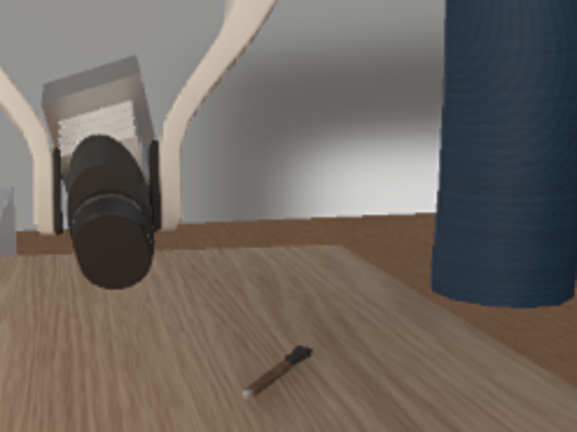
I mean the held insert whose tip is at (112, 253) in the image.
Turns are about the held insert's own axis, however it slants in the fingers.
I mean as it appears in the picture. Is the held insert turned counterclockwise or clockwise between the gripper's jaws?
Counterclockwise
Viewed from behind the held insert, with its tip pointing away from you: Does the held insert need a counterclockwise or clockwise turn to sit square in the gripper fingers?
Counterclockwise
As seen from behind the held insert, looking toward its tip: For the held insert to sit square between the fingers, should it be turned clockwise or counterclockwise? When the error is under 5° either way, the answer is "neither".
Counterclockwise
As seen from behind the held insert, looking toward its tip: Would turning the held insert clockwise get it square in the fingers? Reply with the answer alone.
No
